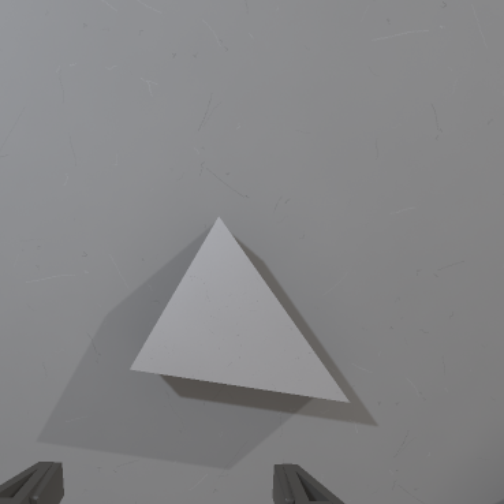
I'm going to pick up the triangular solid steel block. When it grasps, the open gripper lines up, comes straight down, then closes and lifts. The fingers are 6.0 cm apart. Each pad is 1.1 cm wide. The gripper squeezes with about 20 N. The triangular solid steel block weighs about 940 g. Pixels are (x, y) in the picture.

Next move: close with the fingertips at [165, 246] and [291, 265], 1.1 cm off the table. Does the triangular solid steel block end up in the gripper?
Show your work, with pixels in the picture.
Way in: clear.
The fingers overlap it by 2.3 cm from their tips.
They meet a corner or a slope.
That's too steep for friction to hold.
Answer: No
